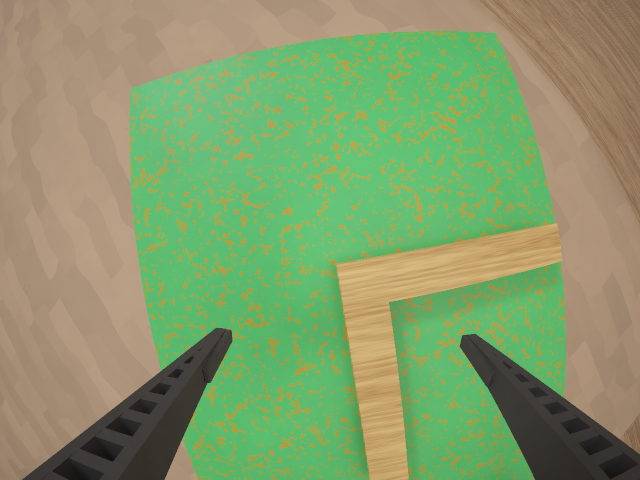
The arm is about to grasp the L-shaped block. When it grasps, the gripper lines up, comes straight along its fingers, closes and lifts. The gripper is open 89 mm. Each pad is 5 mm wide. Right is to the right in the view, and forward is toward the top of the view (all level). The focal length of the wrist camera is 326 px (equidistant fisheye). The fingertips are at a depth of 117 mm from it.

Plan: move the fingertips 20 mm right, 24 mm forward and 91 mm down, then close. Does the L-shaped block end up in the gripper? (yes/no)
no

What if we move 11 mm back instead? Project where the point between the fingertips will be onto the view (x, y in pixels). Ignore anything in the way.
(348, 369)

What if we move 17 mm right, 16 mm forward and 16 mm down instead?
(386, 294)
